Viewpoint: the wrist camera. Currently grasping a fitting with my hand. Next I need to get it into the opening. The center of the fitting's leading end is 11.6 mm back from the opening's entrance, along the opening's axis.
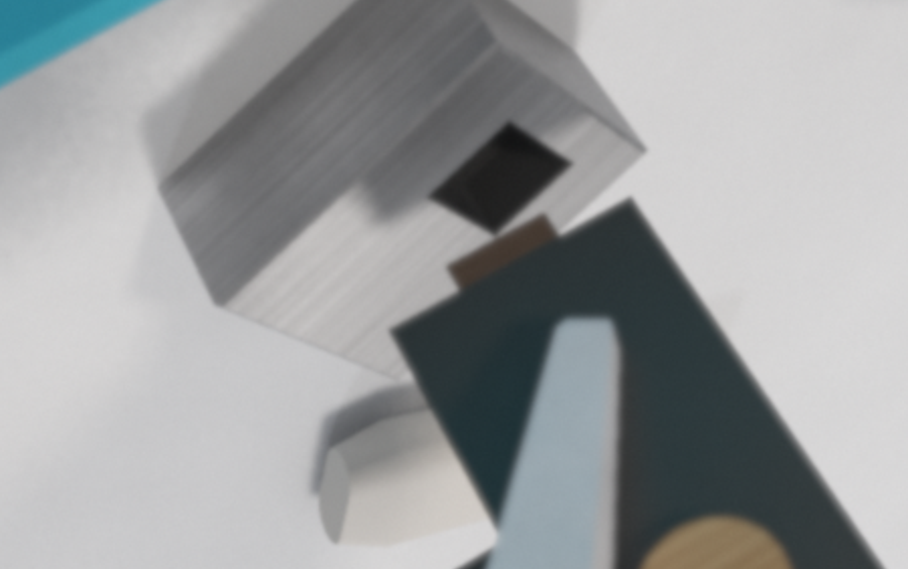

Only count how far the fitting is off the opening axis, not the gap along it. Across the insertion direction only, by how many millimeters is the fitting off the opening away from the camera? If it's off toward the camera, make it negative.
-3 mm
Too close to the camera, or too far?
Too close.
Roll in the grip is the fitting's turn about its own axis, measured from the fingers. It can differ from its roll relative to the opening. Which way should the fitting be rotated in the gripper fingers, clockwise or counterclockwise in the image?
Clockwise
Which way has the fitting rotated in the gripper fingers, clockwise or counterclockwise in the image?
Counterclockwise
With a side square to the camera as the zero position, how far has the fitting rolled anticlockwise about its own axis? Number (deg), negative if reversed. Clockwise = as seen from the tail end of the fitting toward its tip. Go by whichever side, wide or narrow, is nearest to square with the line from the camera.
-2
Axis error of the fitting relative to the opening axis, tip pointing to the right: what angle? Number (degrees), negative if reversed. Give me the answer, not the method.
1
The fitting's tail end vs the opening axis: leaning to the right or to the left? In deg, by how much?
Left, 1°
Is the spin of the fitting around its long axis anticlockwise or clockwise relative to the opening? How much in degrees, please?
Clockwise, 21°
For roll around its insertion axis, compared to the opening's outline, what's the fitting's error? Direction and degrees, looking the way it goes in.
Clockwise 21°
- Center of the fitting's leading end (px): (509, 266)
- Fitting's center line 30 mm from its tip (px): (666, 525)
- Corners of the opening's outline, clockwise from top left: (430, 196), (509, 123), (570, 164), (495, 233)
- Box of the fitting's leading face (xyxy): [447, 212, 568, 319]
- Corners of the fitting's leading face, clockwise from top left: (447, 264), (541, 212), (568, 269), (479, 319)
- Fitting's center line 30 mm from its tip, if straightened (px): (670, 521)
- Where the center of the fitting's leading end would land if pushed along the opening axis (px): (456, 182)
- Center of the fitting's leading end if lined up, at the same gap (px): (556, 263)
